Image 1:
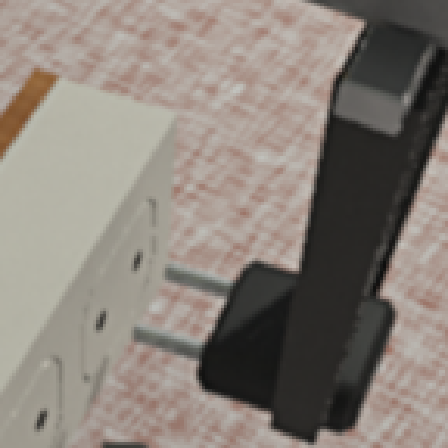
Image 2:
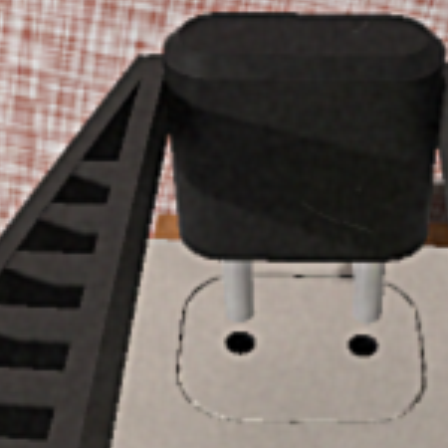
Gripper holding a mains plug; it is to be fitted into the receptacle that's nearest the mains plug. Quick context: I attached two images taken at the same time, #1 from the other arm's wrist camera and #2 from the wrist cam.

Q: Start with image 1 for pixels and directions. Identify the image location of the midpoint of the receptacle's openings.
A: (119, 290)

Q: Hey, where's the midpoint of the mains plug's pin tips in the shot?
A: (150, 300)

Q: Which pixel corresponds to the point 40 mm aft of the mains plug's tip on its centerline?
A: (332, 356)

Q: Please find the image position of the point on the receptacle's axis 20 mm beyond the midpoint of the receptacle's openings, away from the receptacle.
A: (207, 319)

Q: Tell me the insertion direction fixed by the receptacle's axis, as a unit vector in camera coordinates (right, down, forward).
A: [-0.91, -0.34, 0.23]

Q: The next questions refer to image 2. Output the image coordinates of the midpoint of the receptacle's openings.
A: (301, 344)

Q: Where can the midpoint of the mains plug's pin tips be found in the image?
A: (303, 314)

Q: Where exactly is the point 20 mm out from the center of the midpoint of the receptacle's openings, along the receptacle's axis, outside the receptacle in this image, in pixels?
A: (307, 253)

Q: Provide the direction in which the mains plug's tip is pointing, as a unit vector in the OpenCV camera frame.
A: [-0.03, 0.80, 0.60]

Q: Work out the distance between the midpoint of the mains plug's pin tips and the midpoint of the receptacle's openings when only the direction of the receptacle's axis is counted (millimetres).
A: 7.2 mm

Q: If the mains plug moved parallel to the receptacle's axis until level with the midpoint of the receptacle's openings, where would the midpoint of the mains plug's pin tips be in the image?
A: (301, 345)

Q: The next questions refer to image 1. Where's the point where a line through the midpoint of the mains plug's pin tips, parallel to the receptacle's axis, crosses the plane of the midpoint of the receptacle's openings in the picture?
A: (119, 289)

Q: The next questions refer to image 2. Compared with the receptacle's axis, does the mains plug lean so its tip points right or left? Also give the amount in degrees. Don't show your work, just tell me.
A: right, 2°

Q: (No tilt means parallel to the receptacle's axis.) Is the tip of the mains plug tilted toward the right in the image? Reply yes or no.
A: yes

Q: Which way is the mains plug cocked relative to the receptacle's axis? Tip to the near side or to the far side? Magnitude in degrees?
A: near side, 1°

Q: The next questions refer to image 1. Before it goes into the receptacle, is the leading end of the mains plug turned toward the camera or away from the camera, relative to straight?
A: toward

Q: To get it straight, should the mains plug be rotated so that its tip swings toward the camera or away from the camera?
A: Away from the camera
